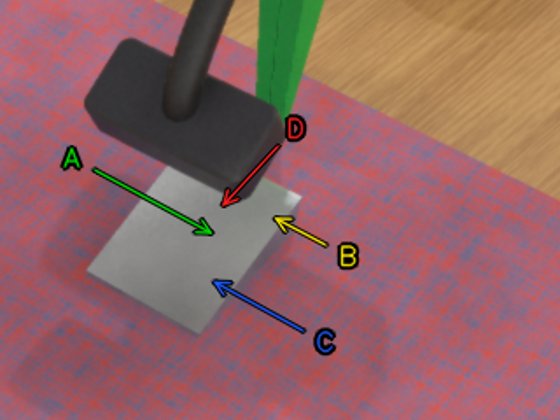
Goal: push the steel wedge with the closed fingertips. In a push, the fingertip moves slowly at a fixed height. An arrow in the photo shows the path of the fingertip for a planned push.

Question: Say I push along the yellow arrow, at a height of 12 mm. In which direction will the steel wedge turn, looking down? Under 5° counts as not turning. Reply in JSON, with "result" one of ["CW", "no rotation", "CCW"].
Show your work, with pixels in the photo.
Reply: The push goes from (325, 244) to (276, 218).
In the photo, it goes mostly left.
The center of mass is at (205, 228). Projected to the push's height, it's at (206, 219).
The push's line passes above the center of mass.
Pushing left, above the center of mass, turns it counterclockwise.
Answer: {"result": "CCW"}
